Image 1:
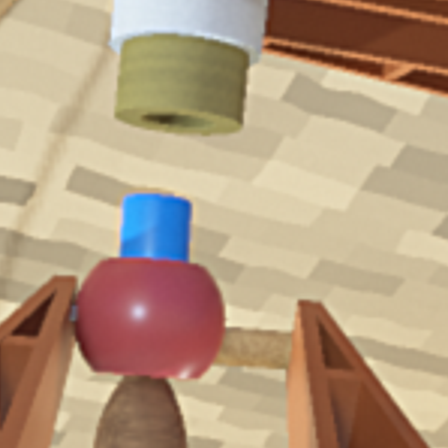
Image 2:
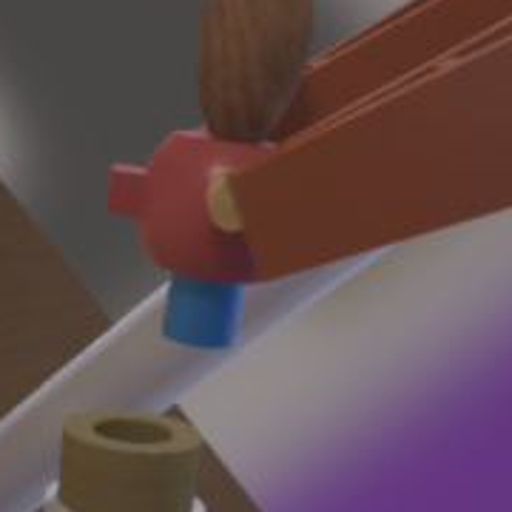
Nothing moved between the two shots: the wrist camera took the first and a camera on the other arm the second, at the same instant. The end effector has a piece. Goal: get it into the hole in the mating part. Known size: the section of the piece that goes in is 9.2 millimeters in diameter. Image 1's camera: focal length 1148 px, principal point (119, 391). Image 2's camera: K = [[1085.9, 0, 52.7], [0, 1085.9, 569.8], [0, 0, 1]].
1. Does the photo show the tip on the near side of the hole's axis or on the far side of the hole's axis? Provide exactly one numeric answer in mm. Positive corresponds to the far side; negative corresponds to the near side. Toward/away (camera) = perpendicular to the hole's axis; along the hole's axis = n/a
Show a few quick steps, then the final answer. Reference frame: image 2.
Image 2: tip at (197, 338), hole at (132, 430)
Image 1: tip at (157, 200), hole at (178, 122)
Let g be the gap along the axis, d the offset away from image 2's camera, and s the offset to the right in image 2
s ≈ 6.5 mm
In image 2 it looks 12.0 mm out along the axis: 0.96 g + 0.29 d - 0.01 s = 12.0
In image 1 it looks -1.6 mm across the axis (right is positive): -0.98 d + 0.2 s = -1.6
Solving: g = 11.7 mm, d = 3.0 mm
Final answer: 3.0

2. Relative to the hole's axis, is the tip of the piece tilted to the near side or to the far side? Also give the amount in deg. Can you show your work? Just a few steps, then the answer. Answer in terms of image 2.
If it were straight, the piece would be seen about 78° from end-on
It's seen about 77° from end-on
Its rear end leans 78 - 77 = 1° to the near side, so its tip points to the far side
Final answer: far side, 1°
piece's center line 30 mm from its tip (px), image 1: (141, 429)
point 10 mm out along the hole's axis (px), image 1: (170, 195)
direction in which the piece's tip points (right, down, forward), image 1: [0.07, -1.00, 0.00]
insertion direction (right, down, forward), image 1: [0.10, -0.99, -0.04]
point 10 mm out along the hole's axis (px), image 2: (141, 351)
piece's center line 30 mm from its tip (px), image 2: (247, 73)
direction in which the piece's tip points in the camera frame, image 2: [-0.13, 0.89, 0.44]
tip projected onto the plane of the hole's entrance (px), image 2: (185, 429)
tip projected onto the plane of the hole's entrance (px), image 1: (167, 110)
